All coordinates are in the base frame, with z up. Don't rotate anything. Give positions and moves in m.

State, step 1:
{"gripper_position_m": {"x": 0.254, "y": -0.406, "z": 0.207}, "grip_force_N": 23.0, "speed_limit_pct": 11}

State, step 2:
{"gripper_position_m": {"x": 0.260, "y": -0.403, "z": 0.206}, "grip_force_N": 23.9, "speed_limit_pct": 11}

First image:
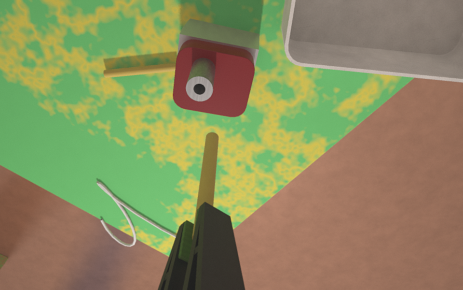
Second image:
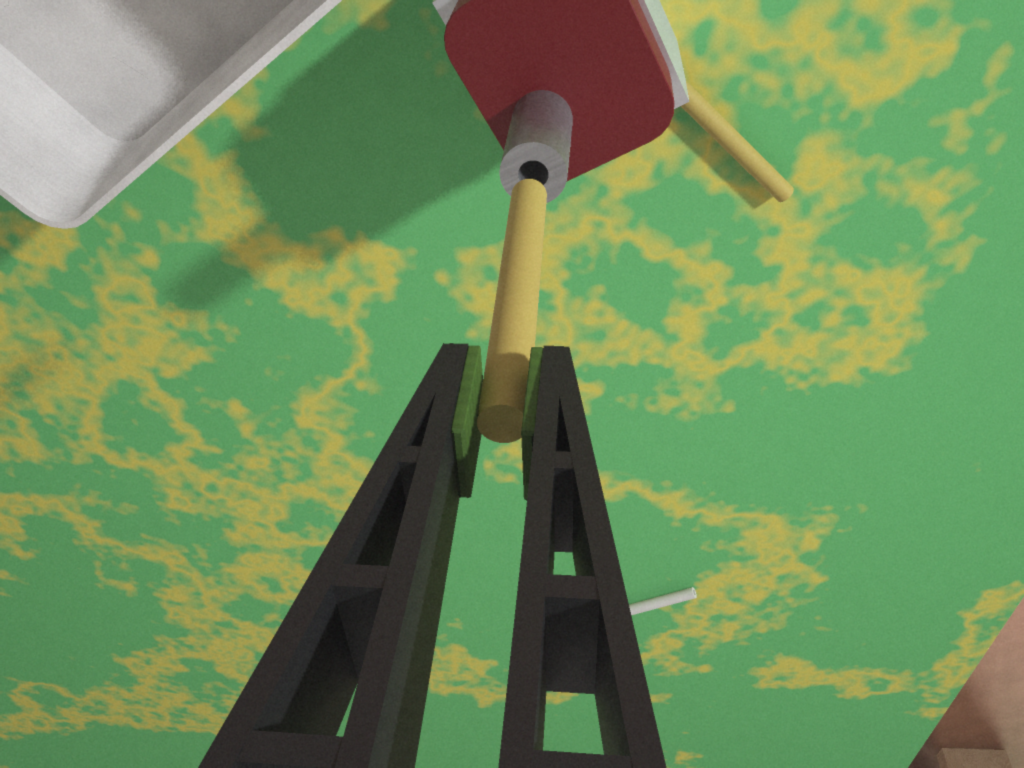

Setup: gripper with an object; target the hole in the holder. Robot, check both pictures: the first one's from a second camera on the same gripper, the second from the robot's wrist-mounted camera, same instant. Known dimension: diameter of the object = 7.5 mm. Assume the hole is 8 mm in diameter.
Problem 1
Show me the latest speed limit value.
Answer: 11%
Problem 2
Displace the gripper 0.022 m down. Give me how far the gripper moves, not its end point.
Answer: {"x": 0.000, "y": 0.000, "z": -0.022}
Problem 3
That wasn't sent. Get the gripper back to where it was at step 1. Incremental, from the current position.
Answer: {"x": -0.006, "y": -0.003, "z": 0.001}
